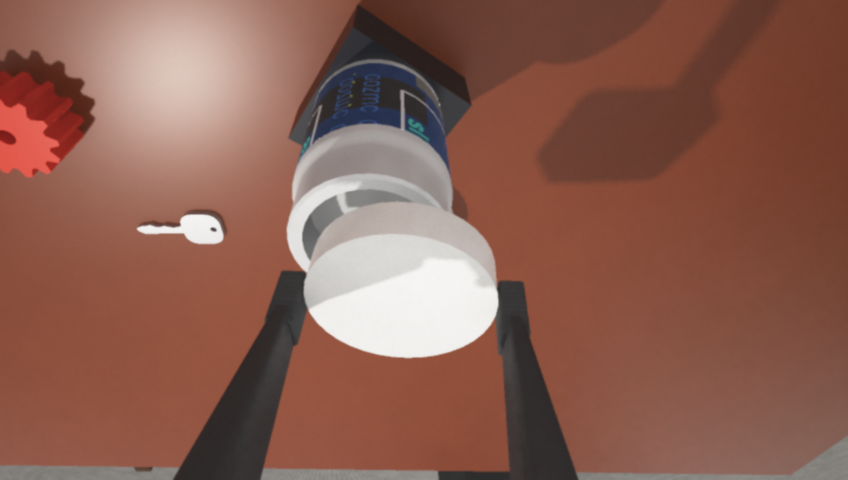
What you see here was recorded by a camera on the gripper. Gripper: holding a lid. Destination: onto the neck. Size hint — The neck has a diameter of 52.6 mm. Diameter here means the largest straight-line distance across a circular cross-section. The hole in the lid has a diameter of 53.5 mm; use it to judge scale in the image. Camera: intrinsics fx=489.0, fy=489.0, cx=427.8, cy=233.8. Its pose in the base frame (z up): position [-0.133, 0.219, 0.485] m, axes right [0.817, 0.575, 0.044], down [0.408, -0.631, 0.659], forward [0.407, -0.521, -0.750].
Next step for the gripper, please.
Swing the lid's rear end 5° right and 3° toward the camera, pivoting on its leading end. Move the lid 11 mm left and 5 mm toward the camera. Then push it straight on.

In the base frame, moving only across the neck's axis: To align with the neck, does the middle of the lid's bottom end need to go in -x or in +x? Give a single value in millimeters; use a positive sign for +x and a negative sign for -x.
-12

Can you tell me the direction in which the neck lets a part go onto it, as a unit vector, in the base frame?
[0.00, 0.00, -1.00]

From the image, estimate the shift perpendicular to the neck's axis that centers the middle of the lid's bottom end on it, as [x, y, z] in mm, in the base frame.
[-11.7, -1.7, 0.0]

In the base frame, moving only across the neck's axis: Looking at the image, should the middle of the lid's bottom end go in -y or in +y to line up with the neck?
-y

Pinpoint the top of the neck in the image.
(370, 243)

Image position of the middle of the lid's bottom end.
(404, 270)

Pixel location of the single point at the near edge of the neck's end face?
(370, 178)

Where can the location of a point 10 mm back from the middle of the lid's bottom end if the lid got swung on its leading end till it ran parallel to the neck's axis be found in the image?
(404, 294)

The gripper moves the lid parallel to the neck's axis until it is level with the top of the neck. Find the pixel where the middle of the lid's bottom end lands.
(404, 254)

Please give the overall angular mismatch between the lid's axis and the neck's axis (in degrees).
5°

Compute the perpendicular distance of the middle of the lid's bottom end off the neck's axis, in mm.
12 mm
